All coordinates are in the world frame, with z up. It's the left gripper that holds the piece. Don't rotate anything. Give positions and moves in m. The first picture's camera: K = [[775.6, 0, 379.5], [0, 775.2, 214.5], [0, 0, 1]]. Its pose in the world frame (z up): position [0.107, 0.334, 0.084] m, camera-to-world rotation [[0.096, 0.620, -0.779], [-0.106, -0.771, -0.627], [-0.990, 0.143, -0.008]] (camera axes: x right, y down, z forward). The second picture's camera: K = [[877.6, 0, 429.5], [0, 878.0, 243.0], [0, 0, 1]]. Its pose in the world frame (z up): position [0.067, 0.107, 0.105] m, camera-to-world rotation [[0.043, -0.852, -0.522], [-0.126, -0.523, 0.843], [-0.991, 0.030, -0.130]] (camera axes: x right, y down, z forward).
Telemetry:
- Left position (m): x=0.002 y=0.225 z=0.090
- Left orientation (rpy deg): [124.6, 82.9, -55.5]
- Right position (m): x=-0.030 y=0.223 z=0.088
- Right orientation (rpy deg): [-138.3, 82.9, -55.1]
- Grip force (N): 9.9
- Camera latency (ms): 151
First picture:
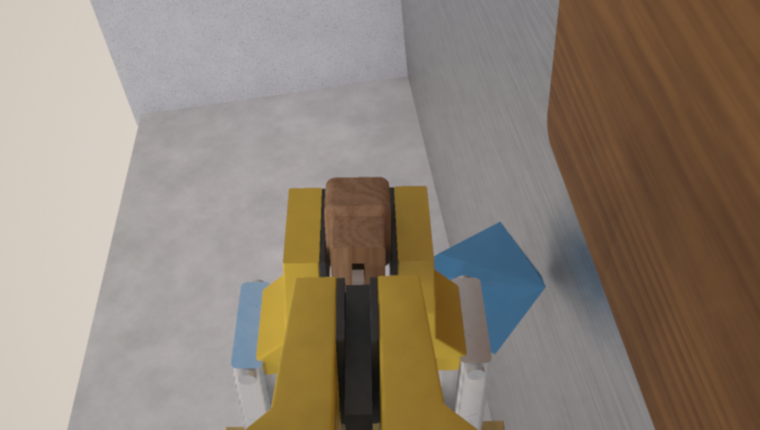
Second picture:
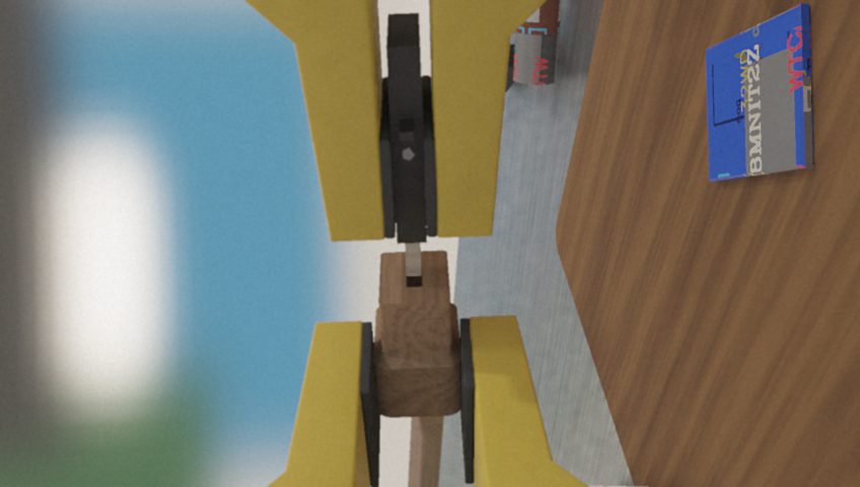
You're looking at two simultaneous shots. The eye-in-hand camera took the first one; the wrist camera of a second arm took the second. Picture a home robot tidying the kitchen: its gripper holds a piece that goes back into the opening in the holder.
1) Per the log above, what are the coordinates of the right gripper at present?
x=-0.030 y=0.223 z=0.088
